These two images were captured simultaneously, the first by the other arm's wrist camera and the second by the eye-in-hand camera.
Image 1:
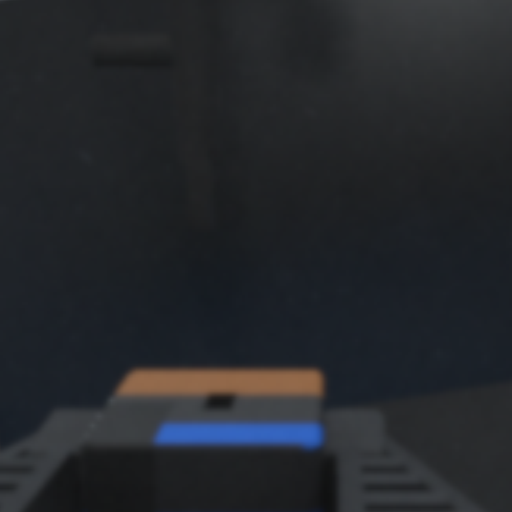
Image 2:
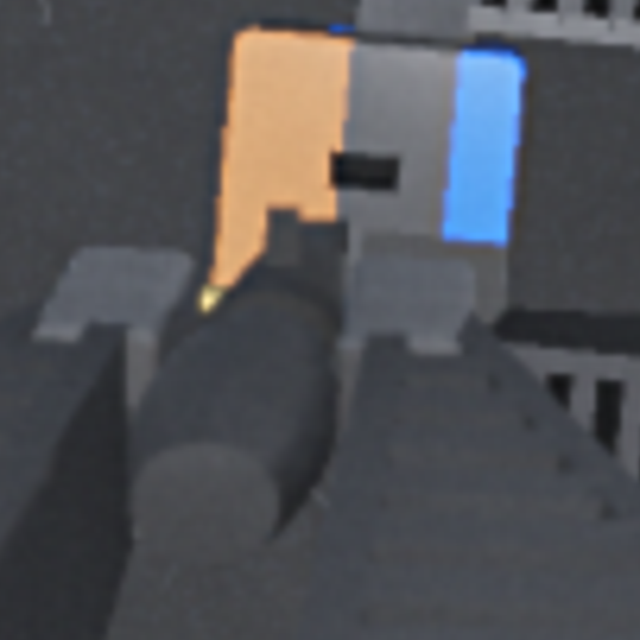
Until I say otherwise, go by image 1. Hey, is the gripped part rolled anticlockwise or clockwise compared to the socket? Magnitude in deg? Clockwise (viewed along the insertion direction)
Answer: 4° anticlockwise
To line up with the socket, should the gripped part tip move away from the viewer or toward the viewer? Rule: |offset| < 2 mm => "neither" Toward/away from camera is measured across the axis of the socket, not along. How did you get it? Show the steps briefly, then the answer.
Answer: Leading end at (200, 227), socket at (219, 401)
Gap along the axis ≈ 24.8 mm
Pushed straight in, it lands at (205, 394)
Its miss has a component of 7.1 px away from the viewer
Scale that way ≈ 2.16 px/mm
Offset = 7.1 / 2.16 = 3.3 mm
Final answer: toward
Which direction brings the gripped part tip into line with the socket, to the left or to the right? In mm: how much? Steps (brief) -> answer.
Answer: Leading end at (200, 227), socket at (219, 401)
Gap along the axis ≈ 24.8 mm
Pushed straight in, it lands at (205, 394)
Its miss has a component of 14.2 px to the left
Scale that way ≈ 6.92 px/mm
Offset = 14.2 / 6.92 = 2.1 mm
Final answer: 2.1 mm right
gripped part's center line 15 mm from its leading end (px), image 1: (197, 119)
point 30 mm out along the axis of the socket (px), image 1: (214, 192)
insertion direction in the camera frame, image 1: [0.00, 0.98, 0.19]
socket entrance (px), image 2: (364, 172)
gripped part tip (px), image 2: (314, 232)
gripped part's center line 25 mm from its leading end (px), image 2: (292, 286)
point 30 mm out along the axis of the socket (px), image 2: (342, 219)
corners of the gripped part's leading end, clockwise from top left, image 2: (280, 216), (348, 218), (348, 248), (280, 246)
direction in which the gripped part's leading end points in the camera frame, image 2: [0.00, -0.06, 1.00]
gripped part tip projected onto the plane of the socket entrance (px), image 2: (335, 191)
